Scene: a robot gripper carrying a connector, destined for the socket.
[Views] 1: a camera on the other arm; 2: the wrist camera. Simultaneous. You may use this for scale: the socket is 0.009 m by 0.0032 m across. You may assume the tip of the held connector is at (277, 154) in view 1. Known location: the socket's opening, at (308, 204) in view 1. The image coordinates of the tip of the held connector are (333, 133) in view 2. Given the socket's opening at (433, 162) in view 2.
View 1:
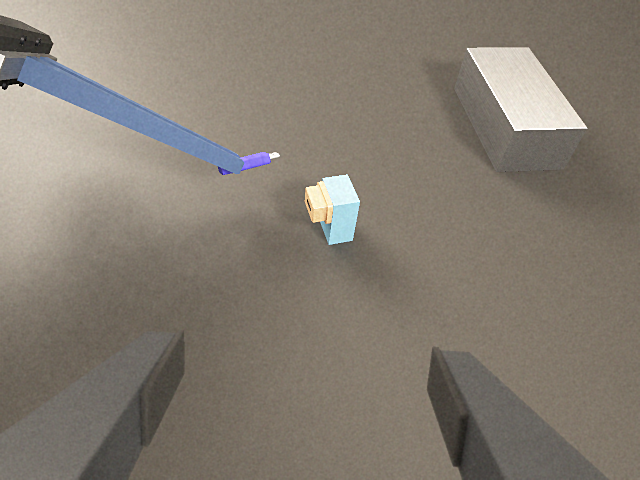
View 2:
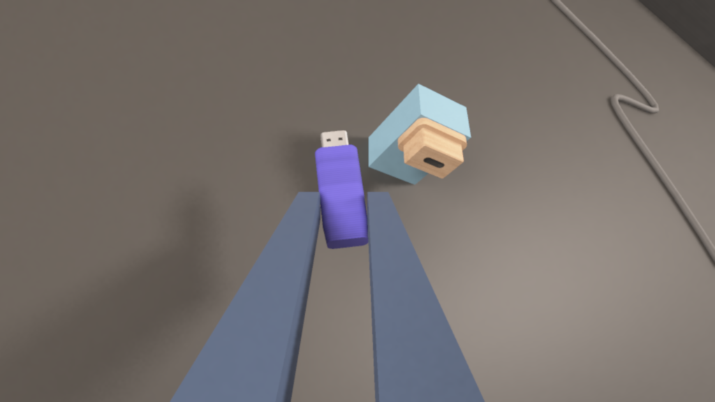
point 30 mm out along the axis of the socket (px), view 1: (259, 212)
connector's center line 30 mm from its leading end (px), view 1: (232, 166)
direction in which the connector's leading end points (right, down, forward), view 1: [0.91, -0.29, 0.31]
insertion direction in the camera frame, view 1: [0.96, -0.16, 0.22]
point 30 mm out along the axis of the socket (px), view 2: (440, 233)
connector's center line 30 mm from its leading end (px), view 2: (344, 217)
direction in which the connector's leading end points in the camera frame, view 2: [-0.13, -0.86, 0.49]
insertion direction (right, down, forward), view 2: [0.01, -0.82, 0.57]
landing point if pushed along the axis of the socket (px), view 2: (334, 112)
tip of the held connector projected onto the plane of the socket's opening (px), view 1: (291, 152)
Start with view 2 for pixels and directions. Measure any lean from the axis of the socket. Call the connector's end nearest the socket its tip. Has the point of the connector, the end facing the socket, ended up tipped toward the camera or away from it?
Toward the camera
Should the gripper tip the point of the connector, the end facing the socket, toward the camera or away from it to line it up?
Away from it
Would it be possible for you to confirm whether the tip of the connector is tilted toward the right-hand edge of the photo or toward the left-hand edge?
It is tilted toward the left-hand edge.
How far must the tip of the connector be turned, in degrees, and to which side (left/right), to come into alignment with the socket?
7.5 degrees, right
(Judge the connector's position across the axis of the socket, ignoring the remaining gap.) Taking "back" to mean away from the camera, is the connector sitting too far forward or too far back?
too far forward
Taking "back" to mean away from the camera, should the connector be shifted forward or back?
back
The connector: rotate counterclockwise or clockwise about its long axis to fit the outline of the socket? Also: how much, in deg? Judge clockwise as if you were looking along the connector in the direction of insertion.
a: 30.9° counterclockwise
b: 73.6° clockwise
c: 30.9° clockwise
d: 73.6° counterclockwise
c
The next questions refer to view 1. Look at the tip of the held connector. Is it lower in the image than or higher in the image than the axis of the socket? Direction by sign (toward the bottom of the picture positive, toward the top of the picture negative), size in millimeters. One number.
-33.1
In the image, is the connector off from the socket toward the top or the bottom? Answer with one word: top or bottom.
top
